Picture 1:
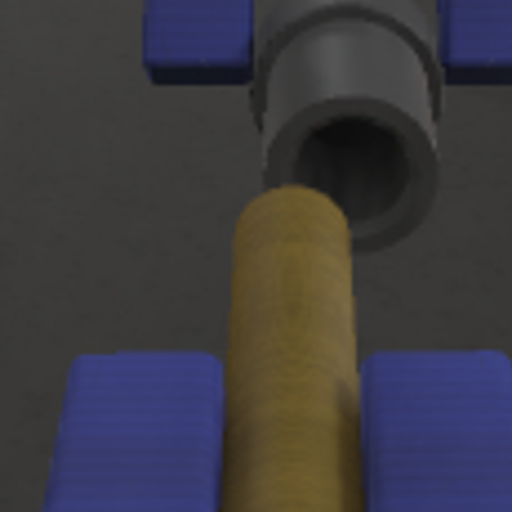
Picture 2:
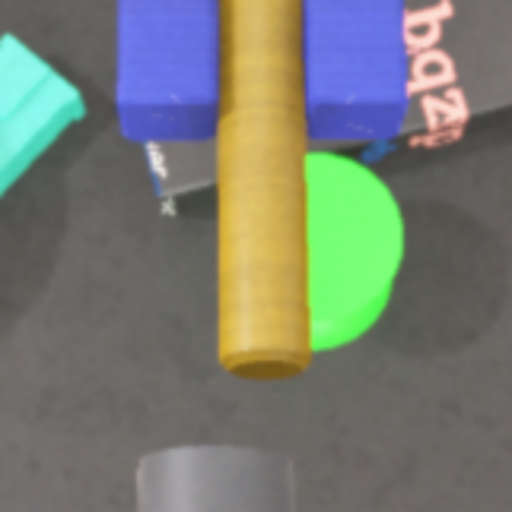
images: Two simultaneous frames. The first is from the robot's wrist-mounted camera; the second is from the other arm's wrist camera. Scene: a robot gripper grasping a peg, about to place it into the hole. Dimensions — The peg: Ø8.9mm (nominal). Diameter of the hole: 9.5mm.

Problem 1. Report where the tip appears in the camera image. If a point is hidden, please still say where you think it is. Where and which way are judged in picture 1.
(292, 232)

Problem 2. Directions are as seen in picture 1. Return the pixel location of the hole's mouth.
(351, 176)

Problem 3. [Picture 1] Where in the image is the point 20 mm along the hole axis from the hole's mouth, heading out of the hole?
(357, 301)

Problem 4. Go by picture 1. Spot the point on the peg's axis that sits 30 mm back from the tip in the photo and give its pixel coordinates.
(292, 457)

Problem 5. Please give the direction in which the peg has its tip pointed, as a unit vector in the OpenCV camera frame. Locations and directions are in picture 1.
[-0.04, -0.40, 0.92]

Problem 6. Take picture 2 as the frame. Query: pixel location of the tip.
(266, 370)

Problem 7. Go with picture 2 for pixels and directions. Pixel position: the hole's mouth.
(216, 463)

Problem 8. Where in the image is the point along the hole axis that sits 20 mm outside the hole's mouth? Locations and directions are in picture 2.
(216, 264)

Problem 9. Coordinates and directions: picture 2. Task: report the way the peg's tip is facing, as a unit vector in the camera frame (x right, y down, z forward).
[0.01, 0.97, -0.24]

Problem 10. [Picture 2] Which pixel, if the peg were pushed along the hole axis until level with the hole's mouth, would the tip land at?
(267, 463)

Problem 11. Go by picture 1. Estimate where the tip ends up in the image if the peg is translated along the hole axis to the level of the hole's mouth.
(292, 179)

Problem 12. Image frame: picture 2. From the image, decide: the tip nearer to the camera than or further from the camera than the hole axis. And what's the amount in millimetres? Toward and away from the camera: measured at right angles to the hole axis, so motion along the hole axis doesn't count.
0 mm

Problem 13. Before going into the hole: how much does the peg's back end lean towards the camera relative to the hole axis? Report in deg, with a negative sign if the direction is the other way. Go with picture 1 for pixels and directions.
0
